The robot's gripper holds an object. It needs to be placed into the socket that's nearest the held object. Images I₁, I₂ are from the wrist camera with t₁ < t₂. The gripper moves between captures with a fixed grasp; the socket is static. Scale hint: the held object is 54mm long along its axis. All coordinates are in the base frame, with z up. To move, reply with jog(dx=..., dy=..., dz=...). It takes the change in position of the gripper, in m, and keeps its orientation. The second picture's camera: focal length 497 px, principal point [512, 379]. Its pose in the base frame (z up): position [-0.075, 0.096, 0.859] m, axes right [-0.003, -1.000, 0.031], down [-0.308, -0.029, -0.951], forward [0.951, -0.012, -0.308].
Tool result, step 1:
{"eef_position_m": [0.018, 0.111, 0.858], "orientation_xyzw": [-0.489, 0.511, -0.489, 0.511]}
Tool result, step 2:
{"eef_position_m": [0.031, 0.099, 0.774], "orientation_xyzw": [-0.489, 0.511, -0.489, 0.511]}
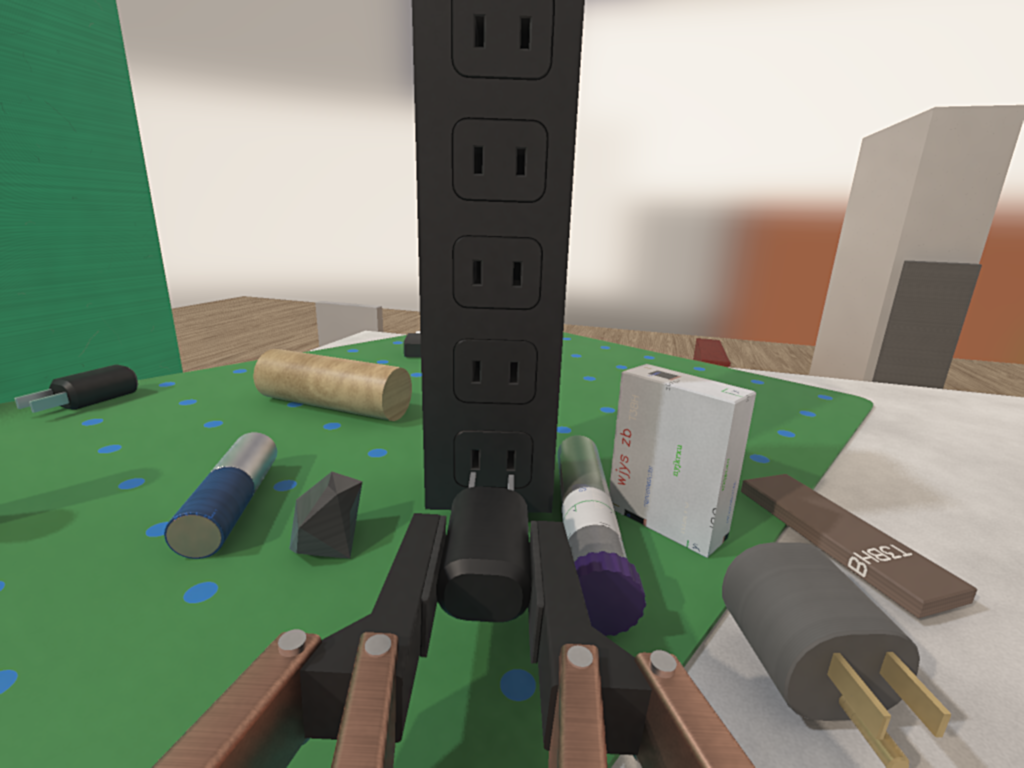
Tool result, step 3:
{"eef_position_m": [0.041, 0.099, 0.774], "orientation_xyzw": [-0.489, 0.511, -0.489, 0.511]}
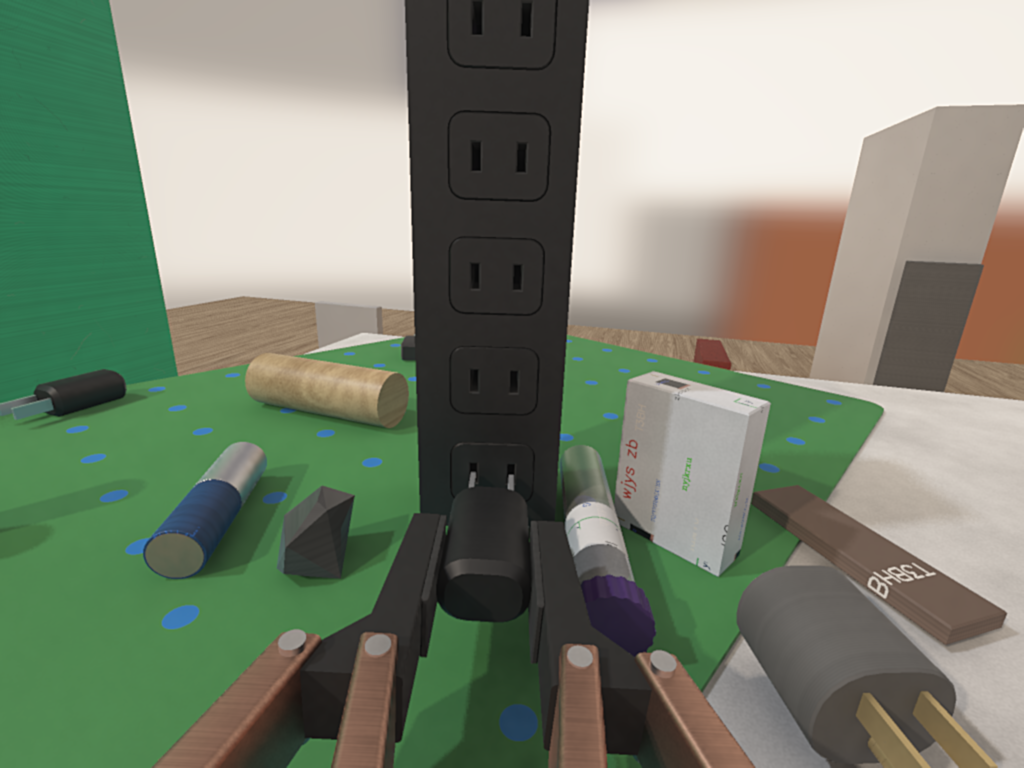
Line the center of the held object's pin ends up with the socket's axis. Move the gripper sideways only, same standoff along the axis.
jog(dx=0.000, dy=0.000, dz=0.002)

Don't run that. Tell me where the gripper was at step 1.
[0.018, 0.111, 0.858]
